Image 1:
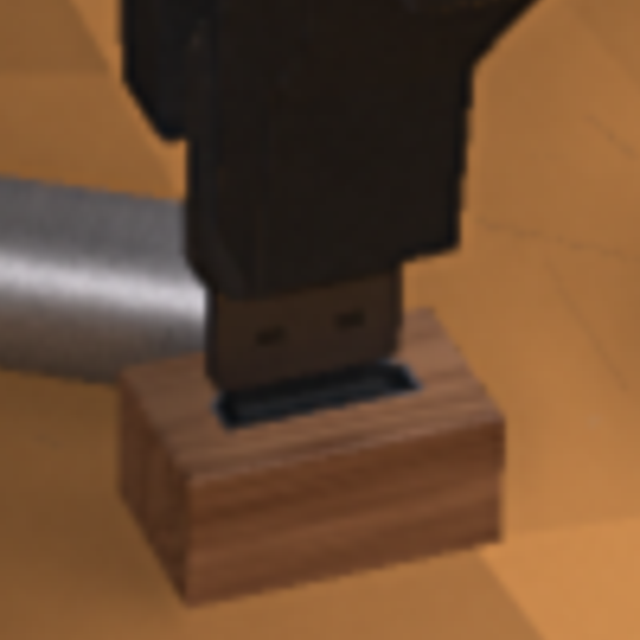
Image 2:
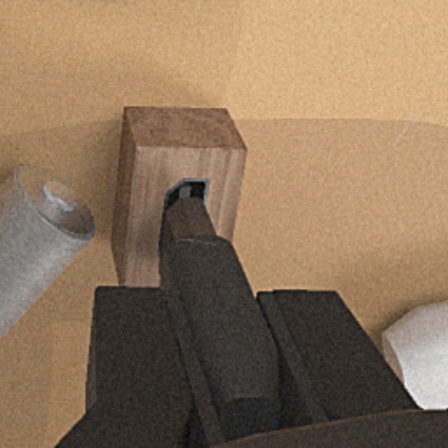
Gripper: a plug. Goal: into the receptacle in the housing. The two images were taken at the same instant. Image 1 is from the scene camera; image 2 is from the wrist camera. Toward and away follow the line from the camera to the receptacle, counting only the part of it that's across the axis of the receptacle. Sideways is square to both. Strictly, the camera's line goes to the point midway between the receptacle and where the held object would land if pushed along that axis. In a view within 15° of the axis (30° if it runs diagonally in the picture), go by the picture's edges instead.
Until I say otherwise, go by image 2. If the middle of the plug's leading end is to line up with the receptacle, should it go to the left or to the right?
right
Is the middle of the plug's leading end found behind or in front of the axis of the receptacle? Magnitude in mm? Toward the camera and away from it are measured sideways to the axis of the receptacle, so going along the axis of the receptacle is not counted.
0 mm
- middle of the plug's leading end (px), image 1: (297, 359)
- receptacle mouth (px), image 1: (311, 389)
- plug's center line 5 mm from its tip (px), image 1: (299, 302)
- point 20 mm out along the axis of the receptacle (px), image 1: (317, 156)
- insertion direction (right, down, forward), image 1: [-0.01, 0.87, 0.49]
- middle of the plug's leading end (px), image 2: (178, 240)
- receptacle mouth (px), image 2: (182, 225)
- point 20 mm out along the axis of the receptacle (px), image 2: (217, 329)
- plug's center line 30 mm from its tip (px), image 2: (239, 419)
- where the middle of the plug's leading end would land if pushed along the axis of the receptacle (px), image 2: (175, 230)
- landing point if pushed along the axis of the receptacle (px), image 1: (297, 384)
